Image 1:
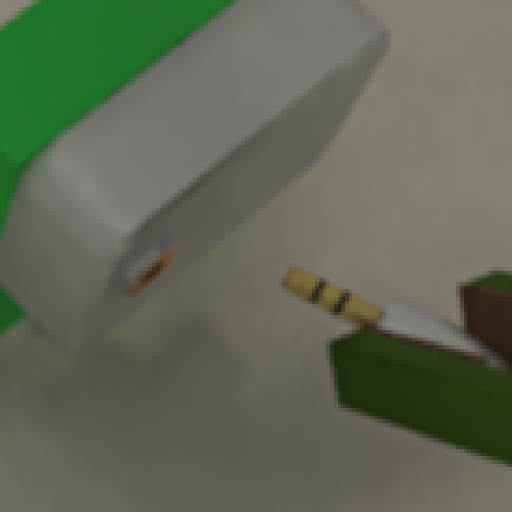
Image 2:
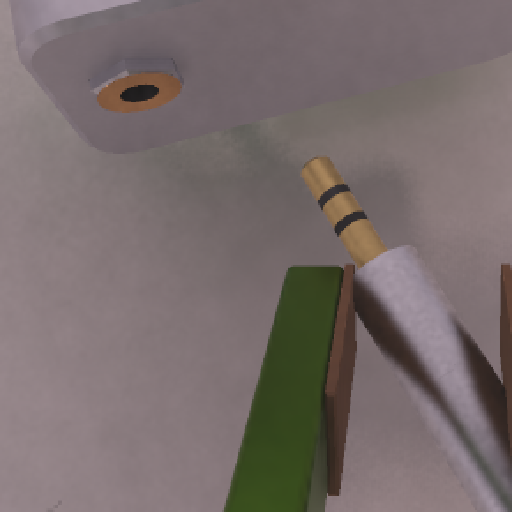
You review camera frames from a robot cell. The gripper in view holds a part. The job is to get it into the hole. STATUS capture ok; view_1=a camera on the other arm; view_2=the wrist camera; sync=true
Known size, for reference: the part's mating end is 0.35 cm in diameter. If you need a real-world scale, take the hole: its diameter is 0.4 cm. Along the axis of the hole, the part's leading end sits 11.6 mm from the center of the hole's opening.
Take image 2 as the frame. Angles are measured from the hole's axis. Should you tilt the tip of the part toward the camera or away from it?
toward

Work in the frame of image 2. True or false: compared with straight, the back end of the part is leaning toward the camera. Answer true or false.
true

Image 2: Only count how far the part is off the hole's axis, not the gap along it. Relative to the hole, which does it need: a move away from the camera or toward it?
toward

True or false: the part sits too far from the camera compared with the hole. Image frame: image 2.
True

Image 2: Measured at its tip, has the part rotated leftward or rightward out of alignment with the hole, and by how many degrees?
Leftward, 15°

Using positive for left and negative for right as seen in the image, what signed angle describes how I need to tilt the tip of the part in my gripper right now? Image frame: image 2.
-15°

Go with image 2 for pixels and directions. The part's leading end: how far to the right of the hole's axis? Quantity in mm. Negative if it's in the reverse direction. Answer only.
15.8

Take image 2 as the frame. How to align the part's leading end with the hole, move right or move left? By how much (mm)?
15.8 mm left
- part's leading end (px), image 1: [287, 275]
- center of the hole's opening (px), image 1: [152, 272]
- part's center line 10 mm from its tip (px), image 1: [353, 309]
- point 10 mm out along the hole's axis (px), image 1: [204, 324]
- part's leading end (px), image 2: [313, 163]
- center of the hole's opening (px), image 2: [139, 93]
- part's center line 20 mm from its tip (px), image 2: [411, 320]
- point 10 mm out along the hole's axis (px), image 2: [157, 179]
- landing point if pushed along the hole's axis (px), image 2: [288, 66]
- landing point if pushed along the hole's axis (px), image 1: [227, 218]

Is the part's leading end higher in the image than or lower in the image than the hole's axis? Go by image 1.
higher

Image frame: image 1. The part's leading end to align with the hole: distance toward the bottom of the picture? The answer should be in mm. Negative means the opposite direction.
11.8

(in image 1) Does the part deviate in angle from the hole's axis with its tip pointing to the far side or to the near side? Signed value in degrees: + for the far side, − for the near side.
-4

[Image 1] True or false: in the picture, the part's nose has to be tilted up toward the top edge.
True

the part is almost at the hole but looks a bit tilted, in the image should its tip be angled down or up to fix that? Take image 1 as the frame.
its tip should be angled up.
